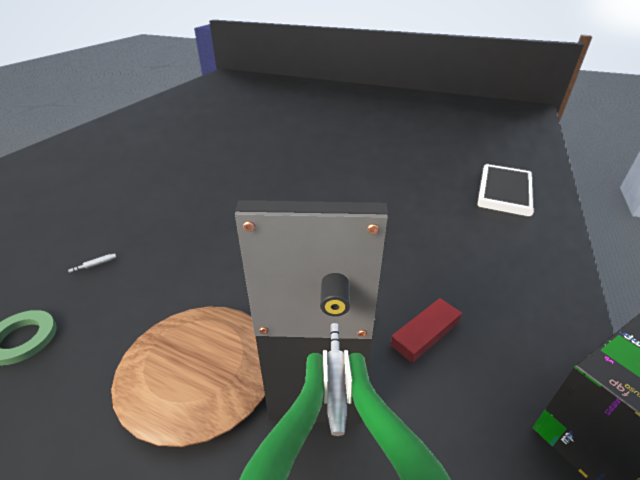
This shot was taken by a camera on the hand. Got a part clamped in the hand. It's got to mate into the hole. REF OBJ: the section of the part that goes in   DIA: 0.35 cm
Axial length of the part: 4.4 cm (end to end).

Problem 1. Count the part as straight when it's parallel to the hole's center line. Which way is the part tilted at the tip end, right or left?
Left
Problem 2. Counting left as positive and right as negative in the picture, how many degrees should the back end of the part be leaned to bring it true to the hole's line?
2°
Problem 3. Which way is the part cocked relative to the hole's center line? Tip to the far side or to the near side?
near side
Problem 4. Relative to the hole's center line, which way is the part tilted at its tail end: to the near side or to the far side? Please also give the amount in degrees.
9 degrees to the far side
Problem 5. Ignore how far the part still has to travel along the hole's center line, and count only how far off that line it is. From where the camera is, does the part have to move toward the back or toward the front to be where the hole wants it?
front
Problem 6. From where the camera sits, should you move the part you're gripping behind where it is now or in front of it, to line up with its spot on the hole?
In front
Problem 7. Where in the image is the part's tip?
x=334, y=324
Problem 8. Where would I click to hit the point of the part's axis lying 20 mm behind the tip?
x=335, y=368
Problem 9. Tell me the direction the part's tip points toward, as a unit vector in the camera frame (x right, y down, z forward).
[0.00, -0.72, 0.69]
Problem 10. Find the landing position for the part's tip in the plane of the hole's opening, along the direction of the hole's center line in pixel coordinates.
x=334, y=312
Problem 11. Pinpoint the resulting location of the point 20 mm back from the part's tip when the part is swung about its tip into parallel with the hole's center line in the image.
x=334, y=364
